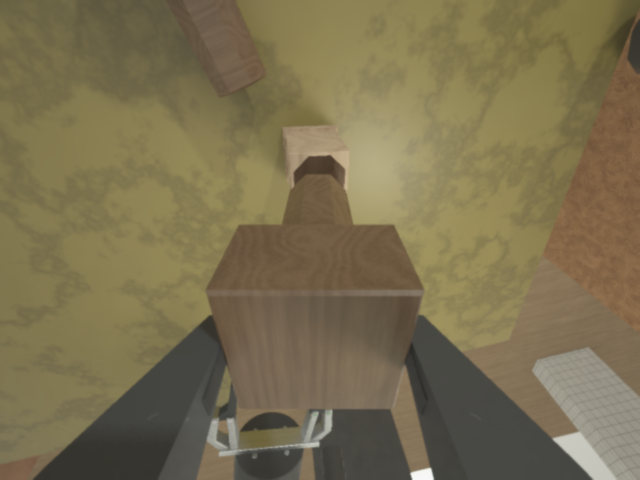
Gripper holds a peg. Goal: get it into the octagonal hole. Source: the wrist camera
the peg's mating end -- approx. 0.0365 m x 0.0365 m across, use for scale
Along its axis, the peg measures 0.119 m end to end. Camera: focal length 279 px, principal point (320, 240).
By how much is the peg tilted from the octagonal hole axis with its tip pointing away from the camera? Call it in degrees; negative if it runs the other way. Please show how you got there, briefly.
Tip at (318, 200)
50 mm back along its center line: (317, 240)
If it were straight, that would be at (331, 246)
The difference has a component of 8.9 px closer to the camera
At about 1.53 px/mm, that's 8.9 / 1.53 = 5.8 mm
Its tail end leans asin(5.8 / 50) = 7° that way, so its tip points farther from the camera
Answer: +7
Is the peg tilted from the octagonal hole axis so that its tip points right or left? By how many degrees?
right, 7°
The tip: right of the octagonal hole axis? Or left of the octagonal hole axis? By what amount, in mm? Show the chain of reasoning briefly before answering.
Tip at (318, 200), octagonal hole at (319, 181)
Gap along the axis ≈ 30.8 mm
Pushed straight in, it lands at (312, 181)
Its miss has a component of 6.9 px left
Scale that way ≈ 1.33 px/mm
Offset = 6.9 / 1.33 = 5.2 mm
Answer: left, 5.2 mm
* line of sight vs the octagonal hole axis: 26°
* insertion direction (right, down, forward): [-0.14, -0.59, 0.80]
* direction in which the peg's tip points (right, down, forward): [0.00, -0.53, 0.85]
